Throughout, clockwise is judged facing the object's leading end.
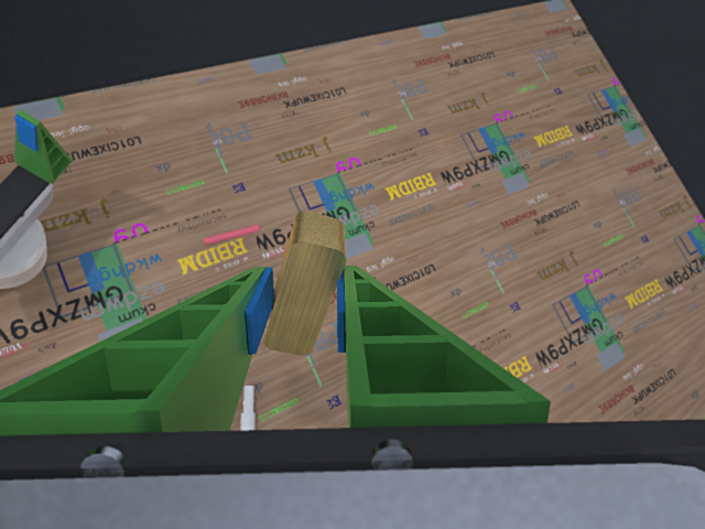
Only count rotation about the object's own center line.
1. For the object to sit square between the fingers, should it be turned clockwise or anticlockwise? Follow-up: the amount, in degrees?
18 degrees clockwise
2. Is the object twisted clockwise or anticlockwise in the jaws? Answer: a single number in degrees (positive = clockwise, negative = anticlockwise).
-18
